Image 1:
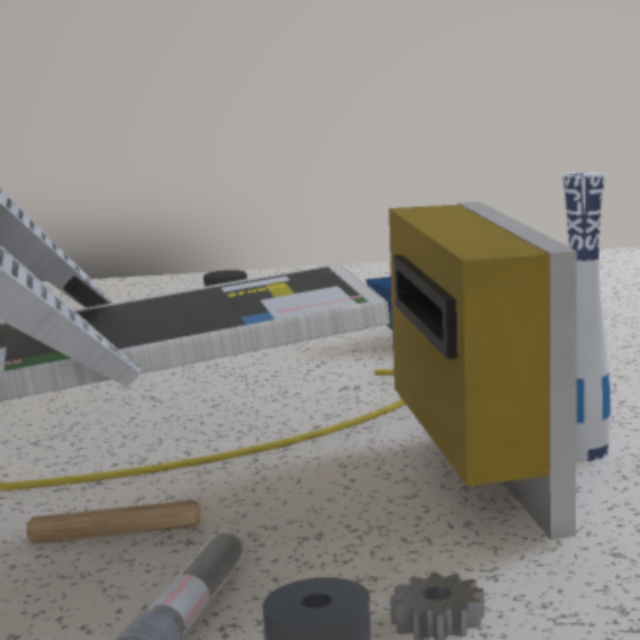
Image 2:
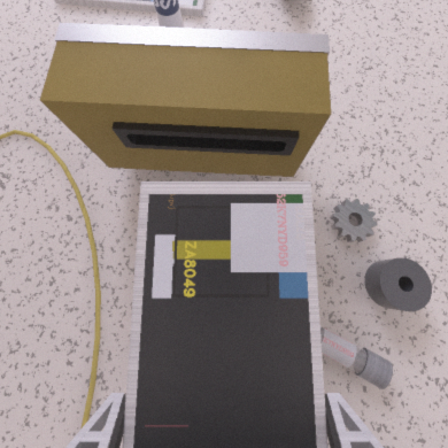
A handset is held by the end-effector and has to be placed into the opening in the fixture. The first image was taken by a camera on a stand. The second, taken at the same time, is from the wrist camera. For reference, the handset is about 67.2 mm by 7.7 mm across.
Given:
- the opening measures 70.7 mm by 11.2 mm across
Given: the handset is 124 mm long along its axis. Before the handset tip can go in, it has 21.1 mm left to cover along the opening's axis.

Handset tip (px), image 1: (362, 291)
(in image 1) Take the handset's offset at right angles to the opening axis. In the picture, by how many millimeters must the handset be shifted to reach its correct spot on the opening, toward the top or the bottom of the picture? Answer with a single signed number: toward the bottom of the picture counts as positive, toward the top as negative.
+5.5 mm
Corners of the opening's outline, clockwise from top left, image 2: (124, 133), (287, 141), (283, 151), (132, 144)
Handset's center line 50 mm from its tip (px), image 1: (211, 319)
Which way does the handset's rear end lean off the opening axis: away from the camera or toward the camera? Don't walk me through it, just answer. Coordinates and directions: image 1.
Toward
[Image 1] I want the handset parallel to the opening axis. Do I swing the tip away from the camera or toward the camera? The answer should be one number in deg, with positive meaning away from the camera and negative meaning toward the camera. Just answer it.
-2
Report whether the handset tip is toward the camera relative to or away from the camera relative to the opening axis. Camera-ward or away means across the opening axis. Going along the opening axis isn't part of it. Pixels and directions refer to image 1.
Toward
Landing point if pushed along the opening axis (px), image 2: (228, 136)
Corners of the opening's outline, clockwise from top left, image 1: (396, 268), (442, 310), (443, 343), (397, 297)
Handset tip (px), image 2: (226, 183)
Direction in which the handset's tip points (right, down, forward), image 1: [0.92, -0.18, 0.36]
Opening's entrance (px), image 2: (206, 143)
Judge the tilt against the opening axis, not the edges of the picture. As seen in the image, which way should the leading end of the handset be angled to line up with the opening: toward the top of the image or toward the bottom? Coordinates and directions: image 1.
bottom
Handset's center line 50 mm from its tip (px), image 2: (225, 317)
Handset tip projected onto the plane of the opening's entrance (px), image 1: (424, 286)
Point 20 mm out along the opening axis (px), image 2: (203, 185)
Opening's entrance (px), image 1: (418, 303)
